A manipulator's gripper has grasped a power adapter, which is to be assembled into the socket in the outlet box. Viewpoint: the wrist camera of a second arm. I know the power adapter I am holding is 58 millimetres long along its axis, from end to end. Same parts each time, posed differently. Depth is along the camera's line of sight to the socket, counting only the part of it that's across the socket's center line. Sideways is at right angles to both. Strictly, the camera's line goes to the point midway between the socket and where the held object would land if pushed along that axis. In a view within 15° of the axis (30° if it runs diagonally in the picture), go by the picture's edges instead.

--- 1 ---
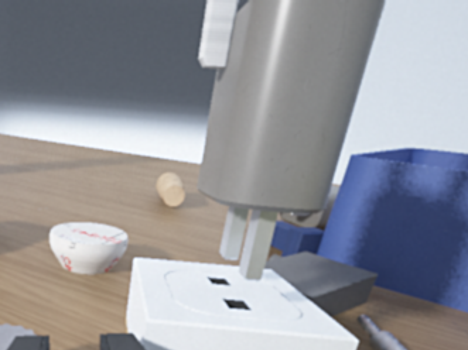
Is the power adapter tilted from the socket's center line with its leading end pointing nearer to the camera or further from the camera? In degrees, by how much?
0 degrees
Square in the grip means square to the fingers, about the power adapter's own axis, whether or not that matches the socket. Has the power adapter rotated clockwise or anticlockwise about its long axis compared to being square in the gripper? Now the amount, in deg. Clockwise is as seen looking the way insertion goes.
0 degrees
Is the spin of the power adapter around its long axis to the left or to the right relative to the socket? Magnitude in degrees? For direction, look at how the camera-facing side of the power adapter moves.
0 degrees
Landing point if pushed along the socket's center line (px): x=230, y=298

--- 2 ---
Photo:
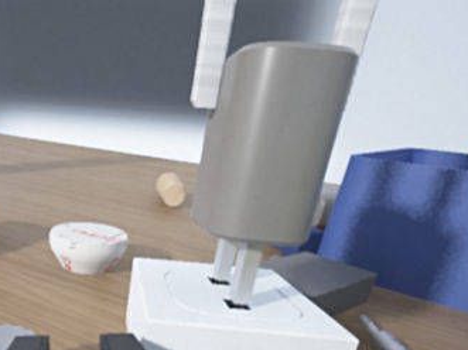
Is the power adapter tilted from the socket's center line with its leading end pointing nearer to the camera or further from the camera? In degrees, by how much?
0 degrees
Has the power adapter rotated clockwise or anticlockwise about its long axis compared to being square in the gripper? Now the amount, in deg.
0 degrees
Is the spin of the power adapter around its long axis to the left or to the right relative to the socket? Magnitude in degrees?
0 degrees
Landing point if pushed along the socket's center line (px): x=227, y=292

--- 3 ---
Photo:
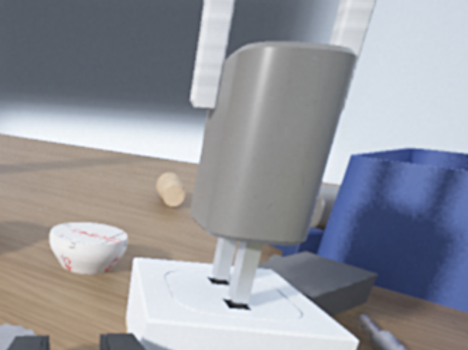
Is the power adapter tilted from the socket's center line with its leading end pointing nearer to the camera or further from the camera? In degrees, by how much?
0 degrees
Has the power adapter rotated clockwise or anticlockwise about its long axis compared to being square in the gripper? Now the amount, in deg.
0 degrees
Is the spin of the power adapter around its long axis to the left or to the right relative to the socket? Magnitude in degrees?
0 degrees
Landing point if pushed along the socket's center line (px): x=227, y=291
